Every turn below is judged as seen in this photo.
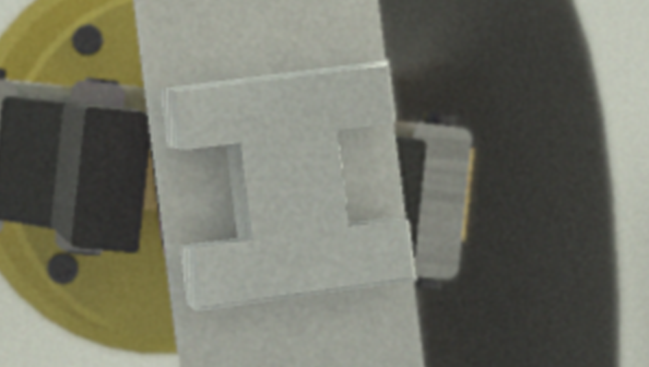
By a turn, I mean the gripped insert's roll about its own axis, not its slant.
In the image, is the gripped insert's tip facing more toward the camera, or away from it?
Toward
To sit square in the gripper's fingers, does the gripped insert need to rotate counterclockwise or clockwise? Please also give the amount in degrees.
13° clockwise
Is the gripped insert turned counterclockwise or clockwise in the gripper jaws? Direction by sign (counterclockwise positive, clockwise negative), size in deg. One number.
13
